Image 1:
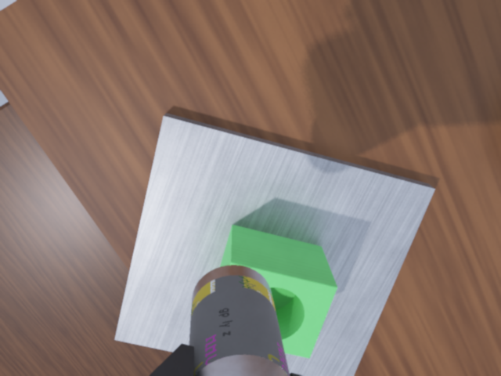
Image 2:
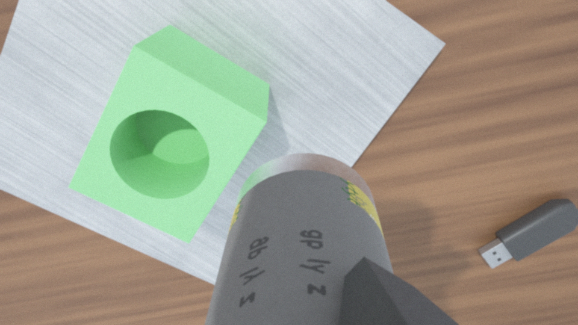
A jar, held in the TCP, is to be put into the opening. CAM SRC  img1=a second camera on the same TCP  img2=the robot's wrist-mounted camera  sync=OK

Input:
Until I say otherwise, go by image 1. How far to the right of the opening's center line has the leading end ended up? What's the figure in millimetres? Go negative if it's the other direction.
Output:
-17.2
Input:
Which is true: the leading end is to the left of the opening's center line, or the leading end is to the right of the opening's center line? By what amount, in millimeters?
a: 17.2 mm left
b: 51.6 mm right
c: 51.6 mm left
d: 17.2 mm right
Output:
a
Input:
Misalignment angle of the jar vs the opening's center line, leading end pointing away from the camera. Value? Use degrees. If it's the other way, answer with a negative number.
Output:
-2.5
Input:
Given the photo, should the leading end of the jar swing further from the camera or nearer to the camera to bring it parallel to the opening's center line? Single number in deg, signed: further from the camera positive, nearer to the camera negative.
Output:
2.5
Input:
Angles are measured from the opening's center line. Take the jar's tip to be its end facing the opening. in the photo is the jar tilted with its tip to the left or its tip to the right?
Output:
left
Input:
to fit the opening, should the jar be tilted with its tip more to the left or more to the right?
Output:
right
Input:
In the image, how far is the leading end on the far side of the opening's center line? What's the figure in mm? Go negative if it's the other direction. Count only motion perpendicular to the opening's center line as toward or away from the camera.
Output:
-41.0
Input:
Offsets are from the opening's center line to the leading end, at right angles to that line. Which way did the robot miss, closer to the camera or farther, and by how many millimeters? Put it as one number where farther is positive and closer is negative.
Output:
-41.0 mm
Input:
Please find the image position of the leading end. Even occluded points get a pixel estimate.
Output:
[231, 296]
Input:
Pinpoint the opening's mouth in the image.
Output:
[273, 314]
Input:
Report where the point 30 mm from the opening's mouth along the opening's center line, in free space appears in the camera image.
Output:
[278, 355]
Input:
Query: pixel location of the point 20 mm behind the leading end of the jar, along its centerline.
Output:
[234, 331]
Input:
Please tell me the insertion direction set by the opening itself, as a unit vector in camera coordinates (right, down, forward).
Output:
[-0.03, -0.33, 0.94]
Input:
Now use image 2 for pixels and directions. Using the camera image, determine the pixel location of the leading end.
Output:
[304, 209]
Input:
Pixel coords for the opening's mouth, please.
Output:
[159, 156]
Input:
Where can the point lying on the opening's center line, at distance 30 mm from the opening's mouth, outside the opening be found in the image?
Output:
[130, 205]
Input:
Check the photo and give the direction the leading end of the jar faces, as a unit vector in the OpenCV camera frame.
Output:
[0.03, -0.47, 0.88]
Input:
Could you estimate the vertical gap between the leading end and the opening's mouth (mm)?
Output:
44.6
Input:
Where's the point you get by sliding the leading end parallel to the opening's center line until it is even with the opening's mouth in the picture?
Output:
[296, 133]
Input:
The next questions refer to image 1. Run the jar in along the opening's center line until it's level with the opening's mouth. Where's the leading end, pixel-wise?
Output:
[232, 243]
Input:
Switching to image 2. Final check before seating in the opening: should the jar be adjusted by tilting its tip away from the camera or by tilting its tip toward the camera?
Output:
It should be adjusted by tilting its tip 3.4° away from the camera.
